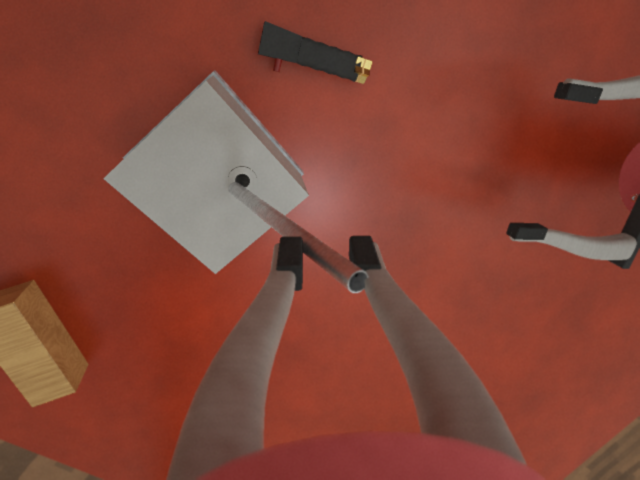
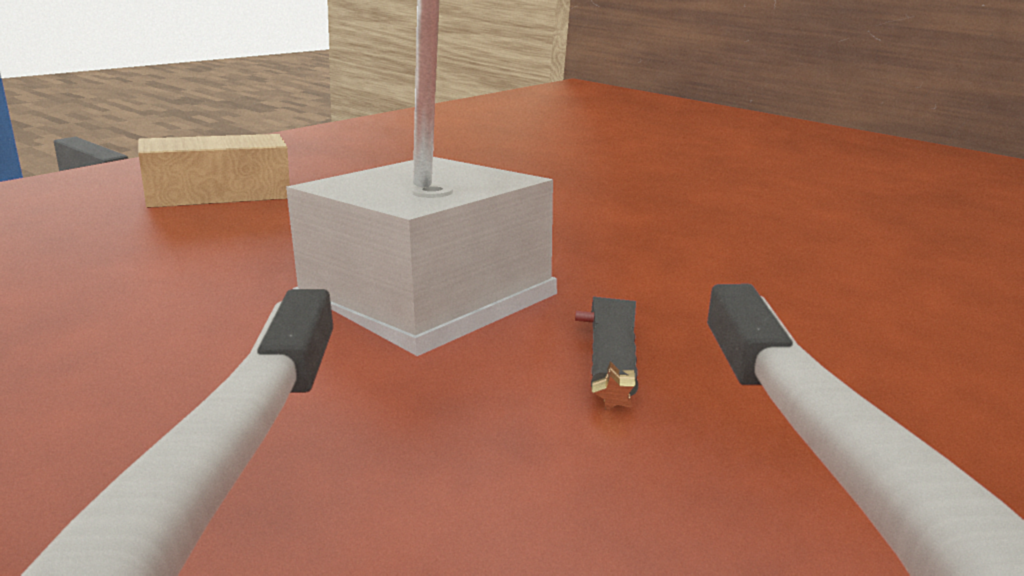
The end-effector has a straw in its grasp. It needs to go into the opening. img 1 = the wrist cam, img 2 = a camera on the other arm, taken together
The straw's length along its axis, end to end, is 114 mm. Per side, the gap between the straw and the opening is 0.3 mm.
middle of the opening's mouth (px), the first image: x=242, y=180
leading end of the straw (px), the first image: x=234, y=188
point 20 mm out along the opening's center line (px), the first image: x=241, y=193
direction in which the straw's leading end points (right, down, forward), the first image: [-0.47, -0.33, 0.82]
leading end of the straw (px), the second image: x=422, y=182
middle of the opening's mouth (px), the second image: x=432, y=188
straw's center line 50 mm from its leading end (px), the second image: x=426, y=50
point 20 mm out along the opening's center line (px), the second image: x=430, y=133
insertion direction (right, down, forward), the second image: [0.00, 0.93, 0.37]
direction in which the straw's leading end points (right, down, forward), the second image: [-0.10, 0.76, 0.64]
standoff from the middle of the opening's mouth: 0.17 cm
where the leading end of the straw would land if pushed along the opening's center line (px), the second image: x=422, y=186
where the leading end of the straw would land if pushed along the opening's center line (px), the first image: x=235, y=187
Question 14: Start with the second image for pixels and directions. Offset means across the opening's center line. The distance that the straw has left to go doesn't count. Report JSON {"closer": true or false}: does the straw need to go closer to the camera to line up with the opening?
{"closer": true}
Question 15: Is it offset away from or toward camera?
Away
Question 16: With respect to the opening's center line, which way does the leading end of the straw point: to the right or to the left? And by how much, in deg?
left, 4°
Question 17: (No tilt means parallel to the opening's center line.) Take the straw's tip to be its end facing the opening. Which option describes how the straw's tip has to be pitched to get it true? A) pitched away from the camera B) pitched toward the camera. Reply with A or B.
B
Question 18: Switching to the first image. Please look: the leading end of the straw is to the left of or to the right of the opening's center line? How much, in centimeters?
left, 0.34 cm
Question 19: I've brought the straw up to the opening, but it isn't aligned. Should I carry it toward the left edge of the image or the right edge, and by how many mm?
The right edge, 3.4 mm
